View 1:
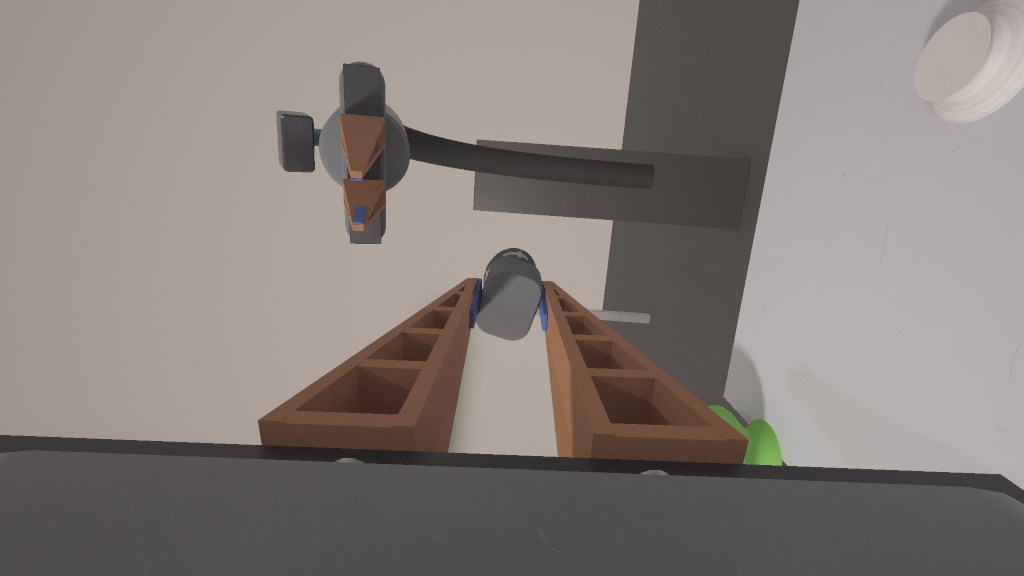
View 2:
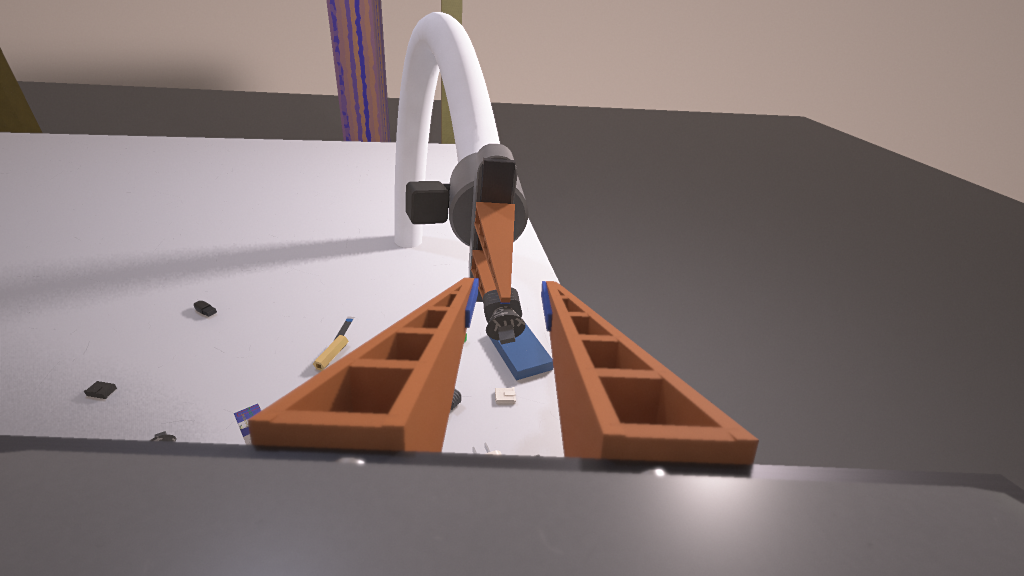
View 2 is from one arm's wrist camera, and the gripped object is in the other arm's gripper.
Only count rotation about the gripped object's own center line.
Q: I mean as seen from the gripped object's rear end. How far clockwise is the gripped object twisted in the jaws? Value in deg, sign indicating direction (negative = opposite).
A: 17
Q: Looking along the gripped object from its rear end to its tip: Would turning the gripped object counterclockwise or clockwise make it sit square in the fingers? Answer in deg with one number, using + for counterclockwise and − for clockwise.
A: 17
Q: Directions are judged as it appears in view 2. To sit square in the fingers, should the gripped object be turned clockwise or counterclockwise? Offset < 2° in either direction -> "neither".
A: clockwise
